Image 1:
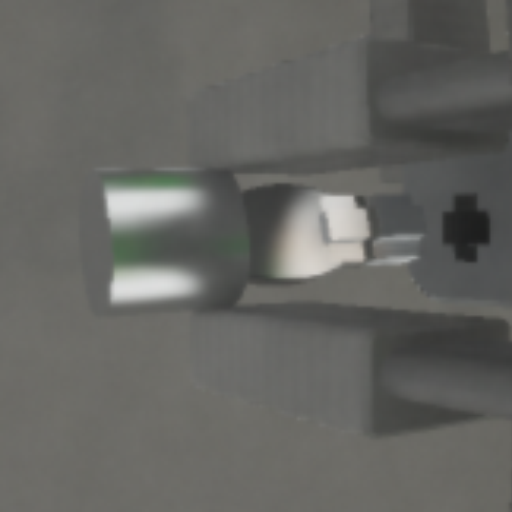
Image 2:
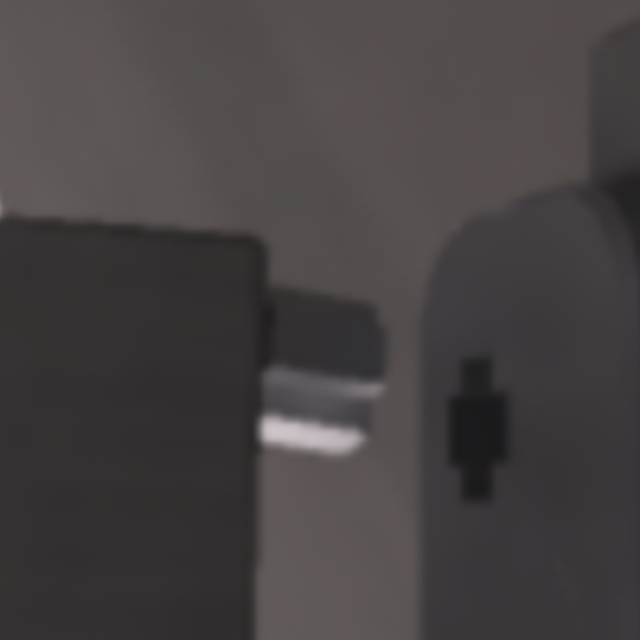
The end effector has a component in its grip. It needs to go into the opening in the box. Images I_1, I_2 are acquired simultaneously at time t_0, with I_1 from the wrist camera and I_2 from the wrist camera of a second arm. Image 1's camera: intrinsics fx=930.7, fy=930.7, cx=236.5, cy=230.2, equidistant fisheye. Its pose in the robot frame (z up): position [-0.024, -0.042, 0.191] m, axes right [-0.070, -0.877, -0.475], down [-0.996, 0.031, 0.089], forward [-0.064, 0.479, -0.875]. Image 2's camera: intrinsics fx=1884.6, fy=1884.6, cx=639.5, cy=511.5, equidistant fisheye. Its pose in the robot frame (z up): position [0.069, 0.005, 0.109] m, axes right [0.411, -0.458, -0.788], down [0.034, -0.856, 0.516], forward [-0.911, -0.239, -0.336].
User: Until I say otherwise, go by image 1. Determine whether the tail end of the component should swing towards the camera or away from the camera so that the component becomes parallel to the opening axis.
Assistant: Towards

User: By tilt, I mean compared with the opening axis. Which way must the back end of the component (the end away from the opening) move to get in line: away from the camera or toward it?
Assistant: Toward it

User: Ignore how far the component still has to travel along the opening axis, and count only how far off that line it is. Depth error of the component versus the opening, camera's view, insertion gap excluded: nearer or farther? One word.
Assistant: farther

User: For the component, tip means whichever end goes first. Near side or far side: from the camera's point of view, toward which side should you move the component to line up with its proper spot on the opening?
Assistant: Near side

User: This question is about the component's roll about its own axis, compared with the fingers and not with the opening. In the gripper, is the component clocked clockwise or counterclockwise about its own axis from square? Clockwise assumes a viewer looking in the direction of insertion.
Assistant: Counterclockwise

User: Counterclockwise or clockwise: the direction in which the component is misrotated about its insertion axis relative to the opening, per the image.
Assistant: counterclockwise

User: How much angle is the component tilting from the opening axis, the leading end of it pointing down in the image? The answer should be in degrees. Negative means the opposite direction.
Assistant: -2.2

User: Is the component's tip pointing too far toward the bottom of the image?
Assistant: No
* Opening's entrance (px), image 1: [465, 227]
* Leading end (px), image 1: [409, 228]
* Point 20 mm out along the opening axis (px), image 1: [337, 228]
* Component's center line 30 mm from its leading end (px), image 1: [175, 240]
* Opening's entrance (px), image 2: [476, 428]
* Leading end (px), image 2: [362, 379]
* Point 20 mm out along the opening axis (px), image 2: [137, 422]
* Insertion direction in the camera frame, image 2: [0.87, 0.00, 0.49]
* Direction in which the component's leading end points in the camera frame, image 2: [0.88, 0.14, 0.45]
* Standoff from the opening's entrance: 7.0 mm
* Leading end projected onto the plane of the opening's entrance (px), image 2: [476, 382]
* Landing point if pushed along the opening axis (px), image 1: [451, 228]

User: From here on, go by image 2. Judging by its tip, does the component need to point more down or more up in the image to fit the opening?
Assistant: up
